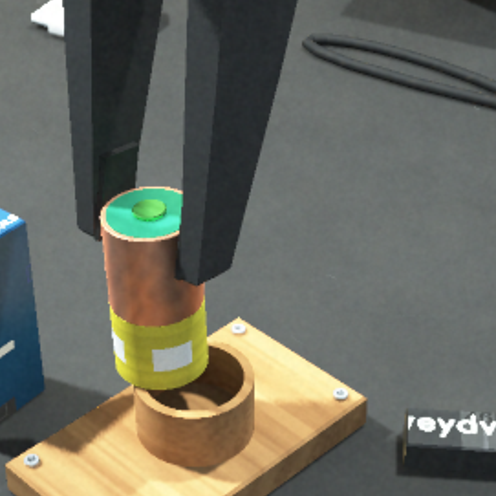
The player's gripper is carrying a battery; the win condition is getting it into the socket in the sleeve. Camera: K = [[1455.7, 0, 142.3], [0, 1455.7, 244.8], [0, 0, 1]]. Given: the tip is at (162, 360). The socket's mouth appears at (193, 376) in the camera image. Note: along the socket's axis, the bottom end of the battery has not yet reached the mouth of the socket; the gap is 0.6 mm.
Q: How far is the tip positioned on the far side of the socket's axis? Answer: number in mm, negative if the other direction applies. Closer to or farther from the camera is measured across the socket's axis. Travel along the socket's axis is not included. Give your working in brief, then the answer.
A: Tip at (162, 360), socket at (193, 376)
Gap along the axis ≈ 0.6 mm
Pushed straight in, it lands at (162, 362)
Its miss has a component of 15.6 px to the far side
Scale that way ≈ 2.36 px/mm
Offset = 15.6 / 2.36 = 6.6 mm
Answer: 6.6
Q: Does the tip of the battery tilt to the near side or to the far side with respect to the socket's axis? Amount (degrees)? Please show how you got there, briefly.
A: If it were straight, the battery would be seen about 49° from end-on
It's seen about 51° from end-on
Its upper end leans 51 - 49 = 2° to the far side, so its tip points to the near side
Answer: 2 deg to the near side
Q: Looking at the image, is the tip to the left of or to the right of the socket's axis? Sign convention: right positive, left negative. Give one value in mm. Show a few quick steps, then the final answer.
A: Tip at (162, 360), socket at (193, 376)
Gap along the axis ≈ 0.6 mm
Pushed straight in, it lands at (162, 362)
Its miss has a component of 30.8 px left
Scale that way ≈ 3.59 px/mm
Offset = 30.8 / 3.59 = 8.6 mm
Answer: -8.6
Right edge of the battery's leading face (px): (208, 357)
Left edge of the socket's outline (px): (142, 378)
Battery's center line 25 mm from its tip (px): (156, 289)
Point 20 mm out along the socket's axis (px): (191, 320)
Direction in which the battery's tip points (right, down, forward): [0.07, 0.82, 0.57]
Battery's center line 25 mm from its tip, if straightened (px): (158, 290)
